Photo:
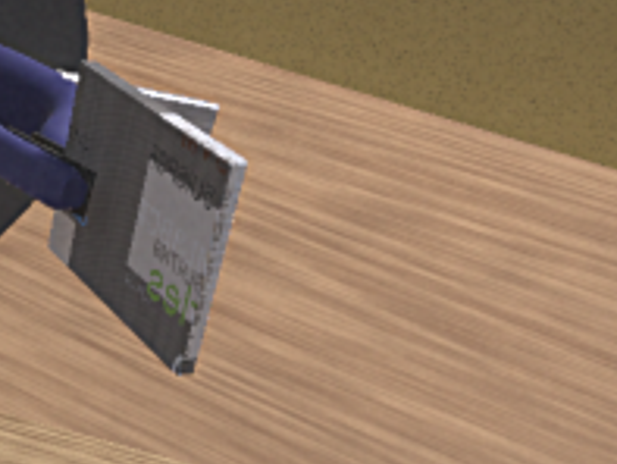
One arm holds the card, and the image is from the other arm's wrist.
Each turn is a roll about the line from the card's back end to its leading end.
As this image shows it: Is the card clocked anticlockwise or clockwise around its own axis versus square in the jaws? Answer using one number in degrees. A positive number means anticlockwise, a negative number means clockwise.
10
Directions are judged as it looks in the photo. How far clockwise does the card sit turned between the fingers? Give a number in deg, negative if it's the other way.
-10
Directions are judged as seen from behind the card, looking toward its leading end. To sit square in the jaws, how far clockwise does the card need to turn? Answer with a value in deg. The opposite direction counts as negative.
-10
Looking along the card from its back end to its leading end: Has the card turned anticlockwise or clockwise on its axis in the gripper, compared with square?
clockwise
